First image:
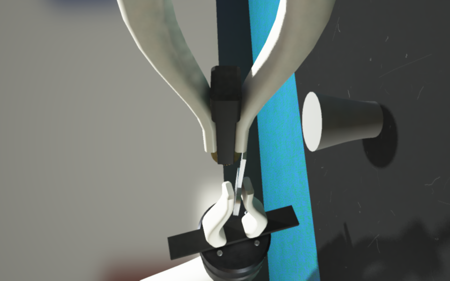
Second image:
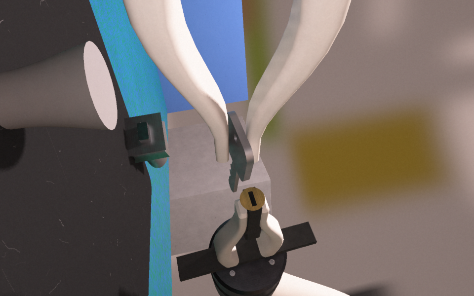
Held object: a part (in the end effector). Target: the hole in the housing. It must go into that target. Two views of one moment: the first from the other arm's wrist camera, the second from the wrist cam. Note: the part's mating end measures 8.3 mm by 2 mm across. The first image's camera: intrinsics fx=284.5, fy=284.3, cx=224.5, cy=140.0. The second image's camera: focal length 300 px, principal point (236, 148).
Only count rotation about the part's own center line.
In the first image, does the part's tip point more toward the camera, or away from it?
toward

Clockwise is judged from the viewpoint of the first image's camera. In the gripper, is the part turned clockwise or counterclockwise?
clockwise

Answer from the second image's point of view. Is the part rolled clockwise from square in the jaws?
no

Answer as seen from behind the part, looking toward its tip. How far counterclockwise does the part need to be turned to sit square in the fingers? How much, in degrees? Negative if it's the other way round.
-20
